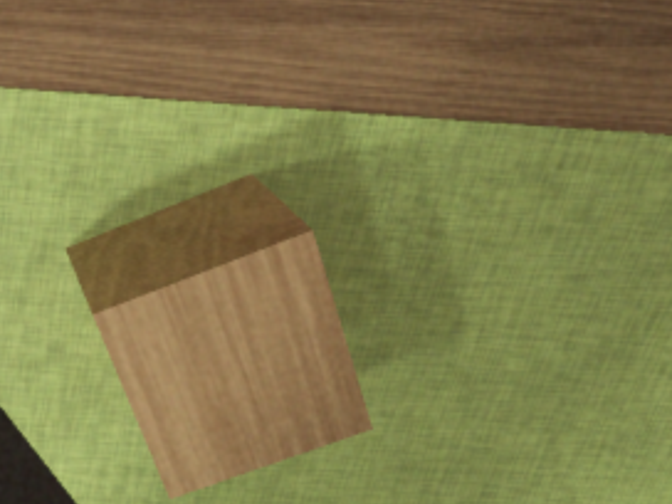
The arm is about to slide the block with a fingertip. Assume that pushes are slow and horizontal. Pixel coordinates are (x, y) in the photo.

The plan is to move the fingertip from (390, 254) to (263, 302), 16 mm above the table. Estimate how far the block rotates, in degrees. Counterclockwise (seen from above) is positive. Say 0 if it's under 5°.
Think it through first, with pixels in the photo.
In the photo, it goes mostly left.
The center of mass is at (211, 334). Projected to the push's height, it's at (204, 323).
The push's line passes through the center of mass.
Pushing left, through the center of mass, slides it with almost no turn.
Answer: 0
